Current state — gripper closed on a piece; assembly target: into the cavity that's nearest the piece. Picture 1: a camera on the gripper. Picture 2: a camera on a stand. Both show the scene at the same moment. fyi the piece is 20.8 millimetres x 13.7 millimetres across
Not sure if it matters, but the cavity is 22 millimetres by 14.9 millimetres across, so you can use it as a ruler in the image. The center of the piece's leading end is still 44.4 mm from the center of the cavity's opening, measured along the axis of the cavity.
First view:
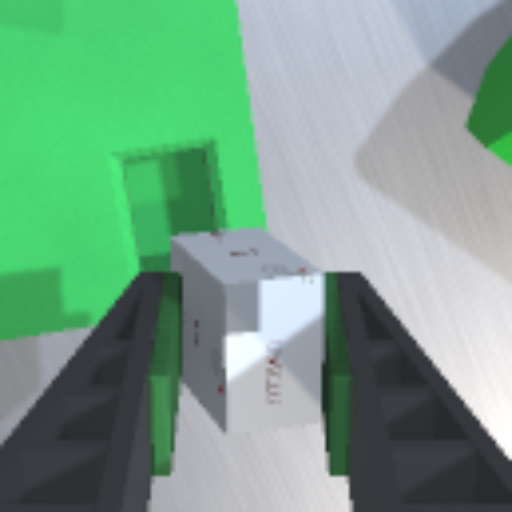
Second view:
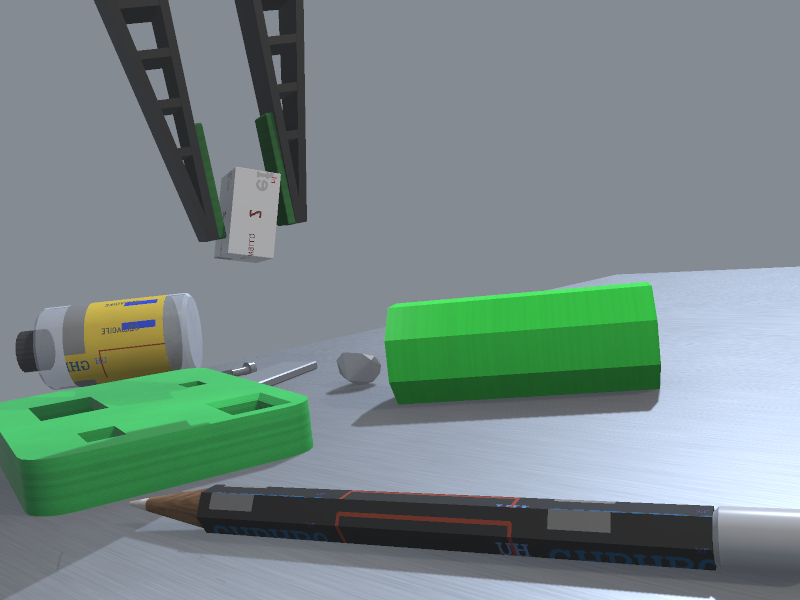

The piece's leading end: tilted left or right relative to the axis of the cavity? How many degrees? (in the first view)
Left, 13°
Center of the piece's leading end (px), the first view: (216, 299)
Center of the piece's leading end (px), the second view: (242, 258)
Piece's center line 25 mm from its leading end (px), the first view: (273, 354)
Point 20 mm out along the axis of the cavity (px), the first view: (178, 253)

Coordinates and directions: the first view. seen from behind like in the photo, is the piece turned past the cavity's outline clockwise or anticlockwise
clockwise

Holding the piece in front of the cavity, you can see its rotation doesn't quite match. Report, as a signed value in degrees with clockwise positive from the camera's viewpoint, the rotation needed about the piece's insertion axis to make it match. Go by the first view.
-8 degrees
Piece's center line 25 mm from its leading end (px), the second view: (250, 178)
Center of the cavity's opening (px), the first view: (172, 216)
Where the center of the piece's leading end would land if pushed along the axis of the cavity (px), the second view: (260, 400)
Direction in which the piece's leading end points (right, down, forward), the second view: [-0.08, 1.00, -0.06]
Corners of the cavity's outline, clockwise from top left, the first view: (120, 162), (205, 149), (223, 267), (141, 281)
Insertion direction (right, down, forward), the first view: [-0.10, -0.39, 0.92]
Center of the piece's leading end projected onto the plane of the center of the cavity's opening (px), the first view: (197, 210)

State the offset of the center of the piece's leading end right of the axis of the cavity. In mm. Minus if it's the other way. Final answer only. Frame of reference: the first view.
4

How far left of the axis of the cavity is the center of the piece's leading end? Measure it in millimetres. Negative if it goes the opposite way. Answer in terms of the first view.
-4
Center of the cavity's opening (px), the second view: (247, 403)
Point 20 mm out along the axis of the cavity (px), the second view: (239, 339)

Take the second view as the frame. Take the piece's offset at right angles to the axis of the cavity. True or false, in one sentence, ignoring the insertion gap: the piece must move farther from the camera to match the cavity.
False, it must not move farther from the camera.

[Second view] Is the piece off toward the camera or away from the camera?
away from the camera
